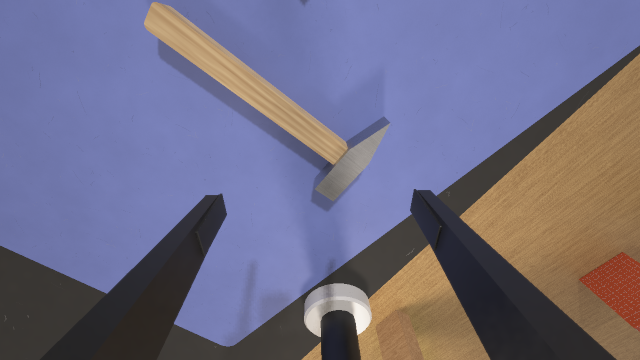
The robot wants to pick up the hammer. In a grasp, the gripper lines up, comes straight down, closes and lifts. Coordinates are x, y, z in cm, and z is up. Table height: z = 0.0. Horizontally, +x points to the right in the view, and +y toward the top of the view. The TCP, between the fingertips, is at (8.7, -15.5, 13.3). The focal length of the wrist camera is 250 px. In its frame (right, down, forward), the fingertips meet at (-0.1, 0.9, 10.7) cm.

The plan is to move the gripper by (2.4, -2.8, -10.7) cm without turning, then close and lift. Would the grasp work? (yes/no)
no

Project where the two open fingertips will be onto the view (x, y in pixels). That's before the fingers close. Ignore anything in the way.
(298, 162) and (391, 160)

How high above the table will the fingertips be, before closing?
2.6 cm
